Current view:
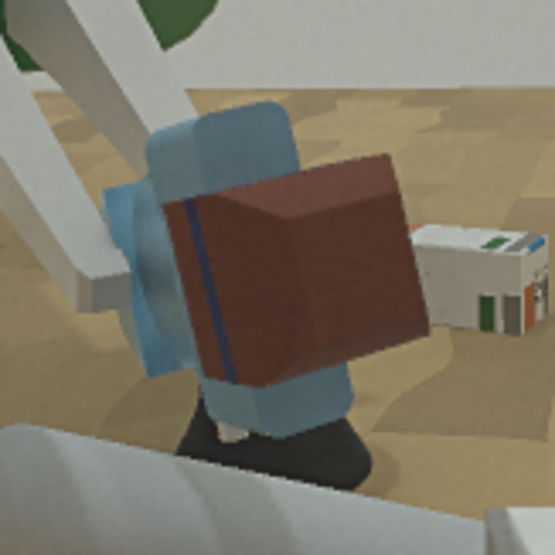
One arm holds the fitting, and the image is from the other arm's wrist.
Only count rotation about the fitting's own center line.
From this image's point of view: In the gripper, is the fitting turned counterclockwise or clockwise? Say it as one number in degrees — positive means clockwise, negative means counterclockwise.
-4.3
